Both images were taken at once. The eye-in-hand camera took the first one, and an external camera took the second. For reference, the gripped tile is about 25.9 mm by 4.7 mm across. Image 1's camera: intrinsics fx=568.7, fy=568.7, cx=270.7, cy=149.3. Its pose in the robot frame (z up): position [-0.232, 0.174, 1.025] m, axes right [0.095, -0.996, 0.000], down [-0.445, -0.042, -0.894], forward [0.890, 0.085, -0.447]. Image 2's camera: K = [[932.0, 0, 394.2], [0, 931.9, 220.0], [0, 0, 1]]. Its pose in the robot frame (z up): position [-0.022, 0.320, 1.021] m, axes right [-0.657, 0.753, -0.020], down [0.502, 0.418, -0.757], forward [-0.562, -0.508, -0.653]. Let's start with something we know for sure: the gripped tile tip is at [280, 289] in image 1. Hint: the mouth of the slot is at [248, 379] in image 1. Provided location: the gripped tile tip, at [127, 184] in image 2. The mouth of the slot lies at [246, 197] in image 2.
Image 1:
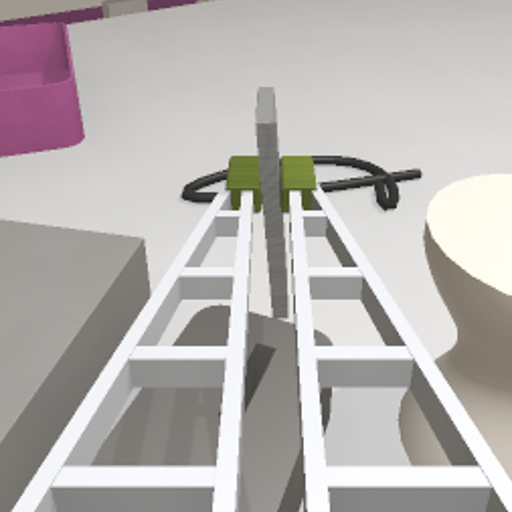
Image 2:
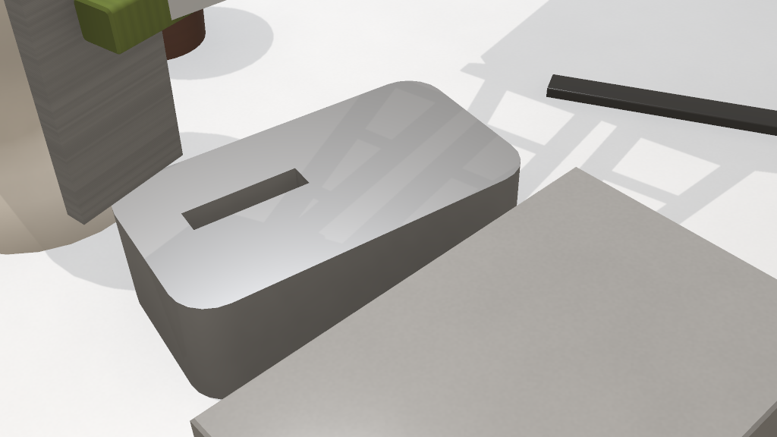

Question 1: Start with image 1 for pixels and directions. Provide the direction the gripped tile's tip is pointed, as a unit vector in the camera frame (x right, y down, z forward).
[0.07, 0.90, 0.43]
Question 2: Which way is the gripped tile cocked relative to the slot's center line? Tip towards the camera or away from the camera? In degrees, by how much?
1° towards
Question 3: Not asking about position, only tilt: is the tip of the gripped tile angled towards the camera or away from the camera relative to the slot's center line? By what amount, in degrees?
1° towards
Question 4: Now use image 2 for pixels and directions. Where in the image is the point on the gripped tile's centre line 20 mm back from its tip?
[108, 102]
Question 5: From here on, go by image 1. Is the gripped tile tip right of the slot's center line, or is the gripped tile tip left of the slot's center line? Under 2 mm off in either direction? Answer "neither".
right
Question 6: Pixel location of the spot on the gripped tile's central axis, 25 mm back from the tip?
[274, 221]
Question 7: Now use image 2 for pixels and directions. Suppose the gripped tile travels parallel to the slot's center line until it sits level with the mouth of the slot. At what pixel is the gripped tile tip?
[141, 237]
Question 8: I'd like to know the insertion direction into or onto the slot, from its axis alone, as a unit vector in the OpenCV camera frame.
[0.02, 0.76, 0.65]
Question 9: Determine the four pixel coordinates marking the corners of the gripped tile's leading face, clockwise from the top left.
[67, 215], [166, 146], [183, 155], [84, 225]
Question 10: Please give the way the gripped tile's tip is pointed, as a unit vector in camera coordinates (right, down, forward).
[-0.03, 0.72, 0.69]
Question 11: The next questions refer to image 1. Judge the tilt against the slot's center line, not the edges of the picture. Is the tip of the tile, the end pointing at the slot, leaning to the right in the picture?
Yes
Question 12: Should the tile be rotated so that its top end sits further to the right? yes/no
yes
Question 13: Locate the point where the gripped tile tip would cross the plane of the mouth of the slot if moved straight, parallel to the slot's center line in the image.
[279, 324]
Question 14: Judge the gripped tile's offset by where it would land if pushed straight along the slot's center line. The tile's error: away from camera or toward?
Away from the camera.
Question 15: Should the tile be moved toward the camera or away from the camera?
toward the camera
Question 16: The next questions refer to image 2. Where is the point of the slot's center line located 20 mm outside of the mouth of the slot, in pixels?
[234, 122]
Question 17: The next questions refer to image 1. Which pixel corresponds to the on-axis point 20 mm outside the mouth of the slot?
[247, 327]
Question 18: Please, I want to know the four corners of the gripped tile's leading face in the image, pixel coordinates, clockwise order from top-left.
[272, 264], [286, 263], [288, 318], [272, 319]
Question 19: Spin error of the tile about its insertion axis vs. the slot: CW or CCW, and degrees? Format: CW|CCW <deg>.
CCW 21
